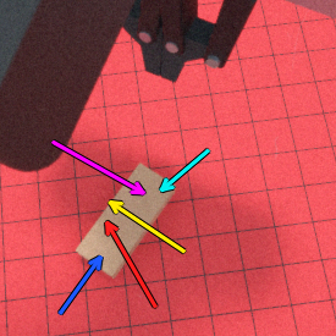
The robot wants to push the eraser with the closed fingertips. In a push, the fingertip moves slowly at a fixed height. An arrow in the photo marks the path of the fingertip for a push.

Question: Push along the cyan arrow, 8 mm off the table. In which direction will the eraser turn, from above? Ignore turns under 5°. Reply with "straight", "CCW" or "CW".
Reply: straight
